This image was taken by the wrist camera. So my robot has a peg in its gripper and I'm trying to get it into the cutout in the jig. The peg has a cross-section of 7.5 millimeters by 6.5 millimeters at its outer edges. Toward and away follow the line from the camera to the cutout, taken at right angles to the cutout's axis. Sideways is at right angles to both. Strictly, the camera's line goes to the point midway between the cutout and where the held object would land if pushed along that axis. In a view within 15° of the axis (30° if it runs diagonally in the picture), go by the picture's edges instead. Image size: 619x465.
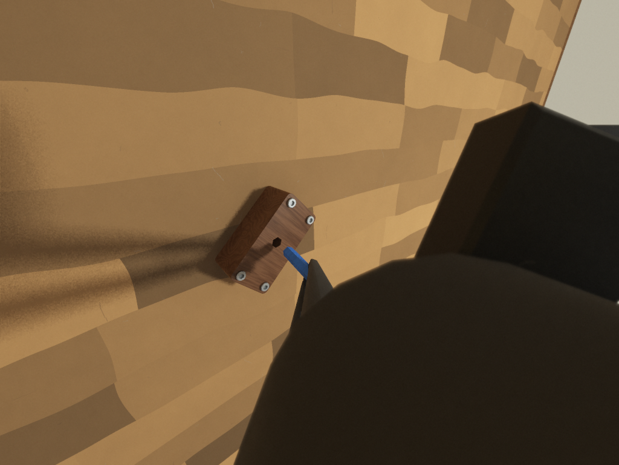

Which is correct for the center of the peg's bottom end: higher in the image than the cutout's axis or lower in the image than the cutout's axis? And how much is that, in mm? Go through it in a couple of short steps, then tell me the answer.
Tip at [287, 251], cutout at [276, 242]
Gap along the axis ≈ 13.9 mm
Pushed straight in, it lands at [276, 243]
Its miss has a component of 1.3 px toward the bottom of the picture
Scale that way ≈ 1.44 px/mm
Offset = 1.3 / 1.44 = 0.9 mm
Final answer: 0.9 mm lower

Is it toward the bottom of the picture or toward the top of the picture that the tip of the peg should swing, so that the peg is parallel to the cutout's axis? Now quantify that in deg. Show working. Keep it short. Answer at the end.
Tip at [287, 251]
20 mm back along its center line: [303, 267]
If it were straight, that would be at [306, 263]
The difference has a component of 4.9 px toward the bottom of the picture
At about 1.69 px/mm, that's 4.9 / 1.69 = 2.9 mm
Its rear end leans asin(2.9 / 20) = 8° that way, so its tip points toward the top of the picture
Final answer: 8° down

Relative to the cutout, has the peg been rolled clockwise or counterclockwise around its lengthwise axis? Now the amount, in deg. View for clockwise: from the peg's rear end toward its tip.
Can't tell exactly from this view: probably between 13° counterclockwise and 41° counterclockwise. A closer look or another angle would help.

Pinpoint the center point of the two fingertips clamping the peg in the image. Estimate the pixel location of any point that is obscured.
[309, 271]

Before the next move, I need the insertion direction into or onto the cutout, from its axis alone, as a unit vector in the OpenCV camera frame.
[-0.63, -0.32, 0.71]

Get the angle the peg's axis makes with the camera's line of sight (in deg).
42
